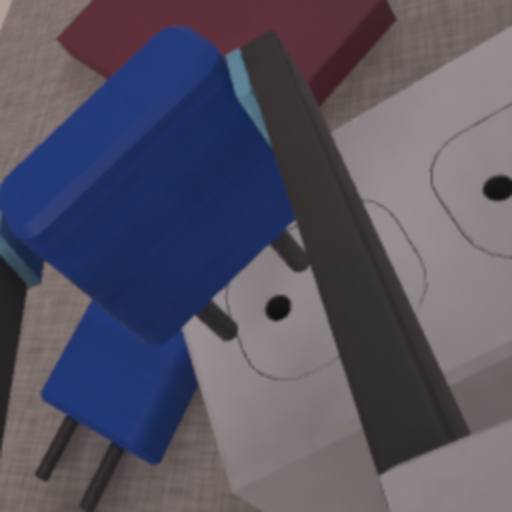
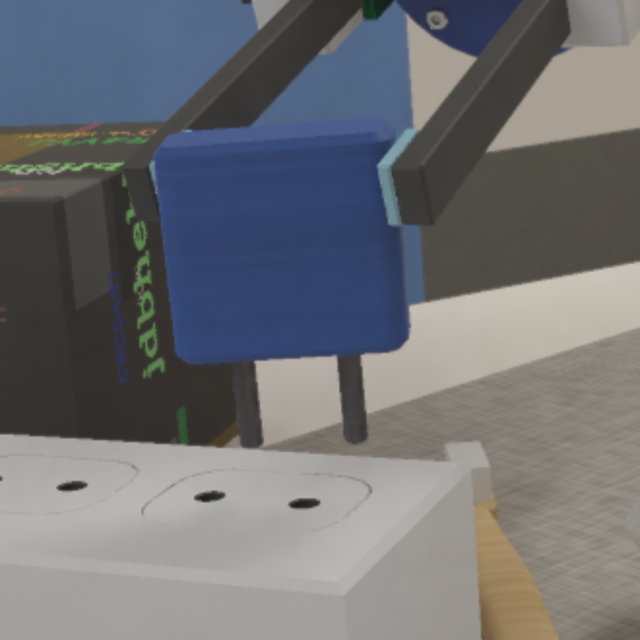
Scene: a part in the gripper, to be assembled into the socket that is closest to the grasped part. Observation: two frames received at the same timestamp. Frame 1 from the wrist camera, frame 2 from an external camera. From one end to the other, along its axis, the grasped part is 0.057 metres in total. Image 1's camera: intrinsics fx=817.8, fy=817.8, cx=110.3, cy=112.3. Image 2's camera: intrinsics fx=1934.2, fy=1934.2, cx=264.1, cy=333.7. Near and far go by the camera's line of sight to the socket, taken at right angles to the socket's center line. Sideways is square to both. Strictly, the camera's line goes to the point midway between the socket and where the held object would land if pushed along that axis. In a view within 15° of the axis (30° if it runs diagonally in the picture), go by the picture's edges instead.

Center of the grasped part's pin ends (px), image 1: (265, 298)
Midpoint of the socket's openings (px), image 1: (319, 285)
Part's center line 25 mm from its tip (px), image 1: (201, 231)
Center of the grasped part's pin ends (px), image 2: (304, 443)
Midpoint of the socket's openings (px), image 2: (256, 500)
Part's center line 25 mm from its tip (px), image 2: (291, 310)
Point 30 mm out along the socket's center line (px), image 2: (242, 341)
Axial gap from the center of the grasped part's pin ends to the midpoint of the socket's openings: 10 mm
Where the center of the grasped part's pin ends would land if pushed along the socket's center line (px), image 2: (308, 496)
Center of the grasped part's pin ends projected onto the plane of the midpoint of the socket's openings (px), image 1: (287, 320)

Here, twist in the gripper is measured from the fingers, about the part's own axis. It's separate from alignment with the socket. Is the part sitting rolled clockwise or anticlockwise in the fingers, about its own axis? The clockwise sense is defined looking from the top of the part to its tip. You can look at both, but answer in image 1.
Anticlockwise

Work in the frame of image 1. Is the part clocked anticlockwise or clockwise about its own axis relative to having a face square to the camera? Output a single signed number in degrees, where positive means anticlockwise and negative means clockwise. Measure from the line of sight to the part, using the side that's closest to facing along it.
0

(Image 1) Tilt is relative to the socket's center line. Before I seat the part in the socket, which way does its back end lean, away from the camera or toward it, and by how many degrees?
Away from the camera, by 2 degrees.

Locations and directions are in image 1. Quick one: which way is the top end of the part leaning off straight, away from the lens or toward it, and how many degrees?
Away from the lens, 2°

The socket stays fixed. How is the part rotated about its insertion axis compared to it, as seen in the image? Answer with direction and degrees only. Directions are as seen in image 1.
counterclockwise 18 degrees

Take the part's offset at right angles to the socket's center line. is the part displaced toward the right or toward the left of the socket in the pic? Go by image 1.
toward the left

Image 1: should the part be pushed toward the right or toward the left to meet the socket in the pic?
toward the right

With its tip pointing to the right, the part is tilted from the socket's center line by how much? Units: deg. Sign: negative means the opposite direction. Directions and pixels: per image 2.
1
